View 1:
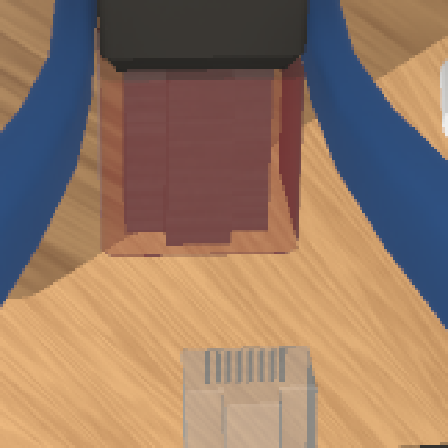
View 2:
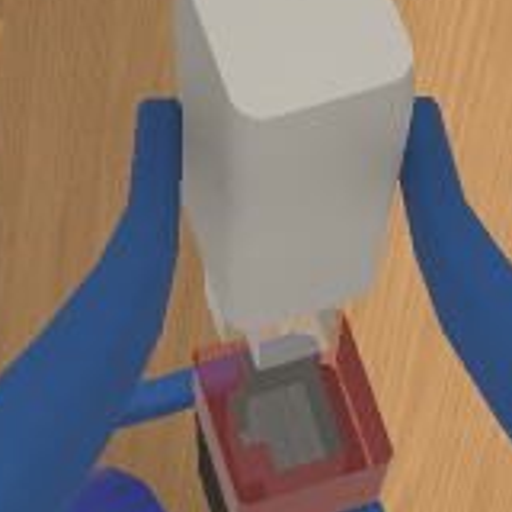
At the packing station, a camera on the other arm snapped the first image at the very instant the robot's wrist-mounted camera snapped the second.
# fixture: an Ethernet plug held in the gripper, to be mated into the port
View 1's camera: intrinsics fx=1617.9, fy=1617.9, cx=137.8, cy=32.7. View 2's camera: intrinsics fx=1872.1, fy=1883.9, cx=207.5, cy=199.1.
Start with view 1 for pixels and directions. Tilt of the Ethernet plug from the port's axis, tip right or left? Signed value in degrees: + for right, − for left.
-1
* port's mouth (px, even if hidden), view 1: [194, 211]
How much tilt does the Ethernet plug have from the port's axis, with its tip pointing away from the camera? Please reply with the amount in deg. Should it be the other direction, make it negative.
-1
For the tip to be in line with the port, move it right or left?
left
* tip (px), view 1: [248, 367]
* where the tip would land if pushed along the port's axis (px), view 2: [268, 357]
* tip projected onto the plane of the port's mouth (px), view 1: [252, 214]
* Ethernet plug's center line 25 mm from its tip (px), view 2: [281, 182]
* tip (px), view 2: [272, 302]
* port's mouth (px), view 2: [291, 403]
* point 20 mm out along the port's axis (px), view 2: [299, 335]
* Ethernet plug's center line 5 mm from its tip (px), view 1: [248, 413]
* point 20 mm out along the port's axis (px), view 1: [191, 404]
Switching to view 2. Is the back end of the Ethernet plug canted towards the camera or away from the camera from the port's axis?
away
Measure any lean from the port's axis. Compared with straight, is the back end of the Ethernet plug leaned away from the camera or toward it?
Away from the camera
